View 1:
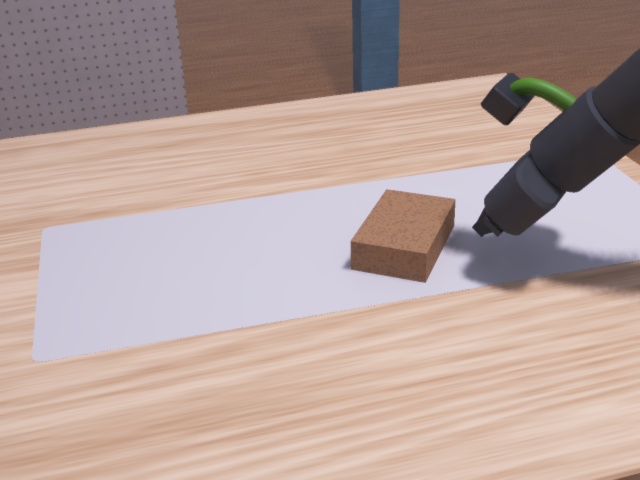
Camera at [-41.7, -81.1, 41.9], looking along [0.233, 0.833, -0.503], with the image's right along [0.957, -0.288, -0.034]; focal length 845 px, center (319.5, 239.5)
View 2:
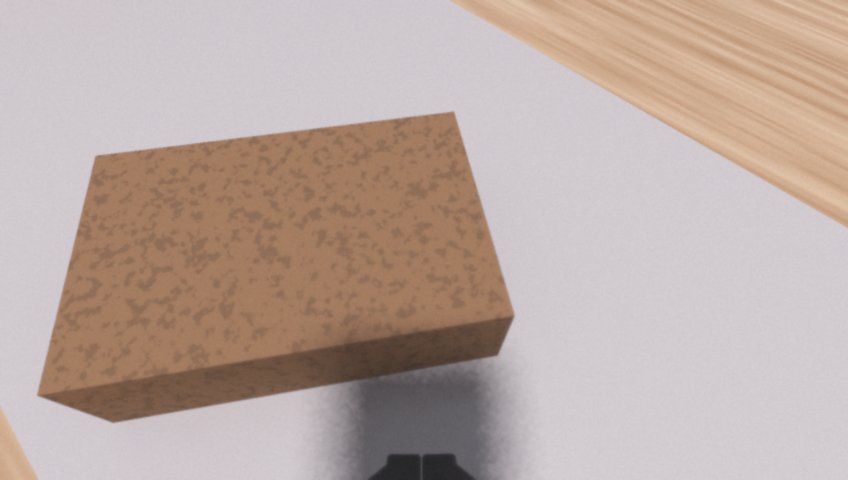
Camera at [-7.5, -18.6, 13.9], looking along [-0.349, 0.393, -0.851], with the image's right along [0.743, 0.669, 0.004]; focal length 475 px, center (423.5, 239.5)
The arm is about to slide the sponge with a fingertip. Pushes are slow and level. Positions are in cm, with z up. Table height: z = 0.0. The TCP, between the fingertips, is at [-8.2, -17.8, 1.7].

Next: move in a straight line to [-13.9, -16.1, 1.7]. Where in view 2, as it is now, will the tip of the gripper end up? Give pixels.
[312, 281]

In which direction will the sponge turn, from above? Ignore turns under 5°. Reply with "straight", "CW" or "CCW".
straight

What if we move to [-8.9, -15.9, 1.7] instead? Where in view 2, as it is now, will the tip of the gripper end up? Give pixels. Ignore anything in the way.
[451, 393]
